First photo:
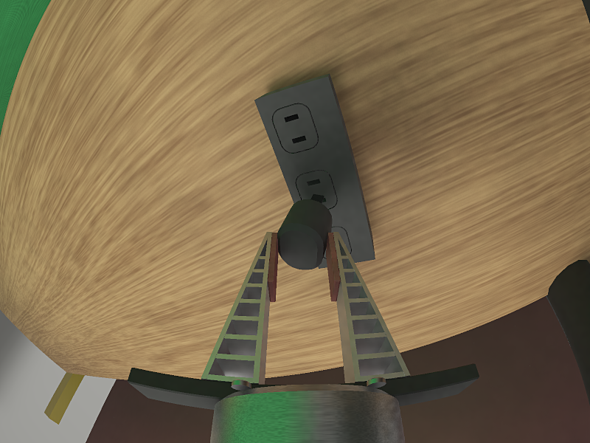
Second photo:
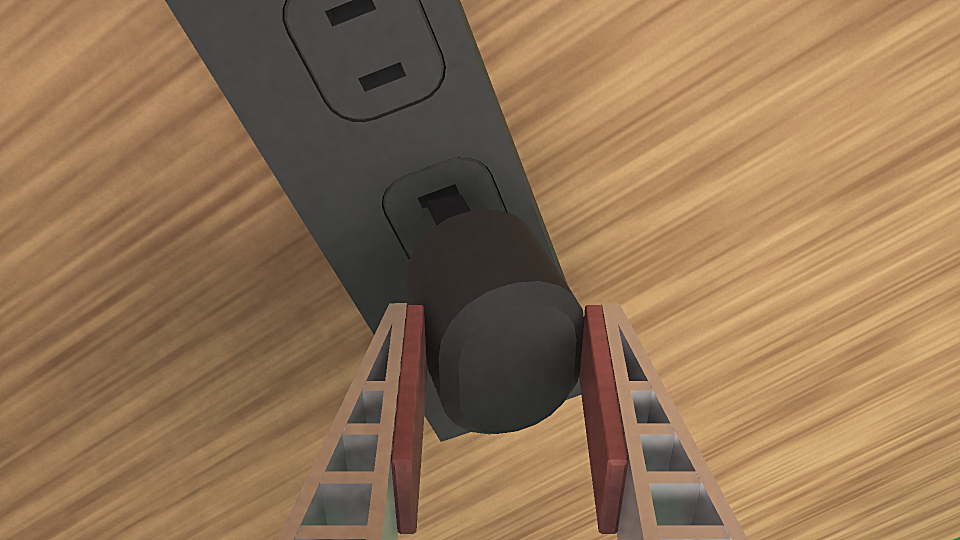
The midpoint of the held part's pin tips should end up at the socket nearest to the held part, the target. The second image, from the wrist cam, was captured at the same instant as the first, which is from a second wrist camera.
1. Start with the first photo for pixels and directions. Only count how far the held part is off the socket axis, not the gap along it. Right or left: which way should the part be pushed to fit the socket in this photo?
It should be pushed to the left.
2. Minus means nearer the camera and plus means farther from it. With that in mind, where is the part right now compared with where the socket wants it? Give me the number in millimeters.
+4.0 mm
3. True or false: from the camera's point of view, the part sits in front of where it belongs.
False
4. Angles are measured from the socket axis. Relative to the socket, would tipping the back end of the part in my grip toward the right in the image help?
Yes
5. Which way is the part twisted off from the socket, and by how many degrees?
Clockwise, 19°
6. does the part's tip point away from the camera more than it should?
no
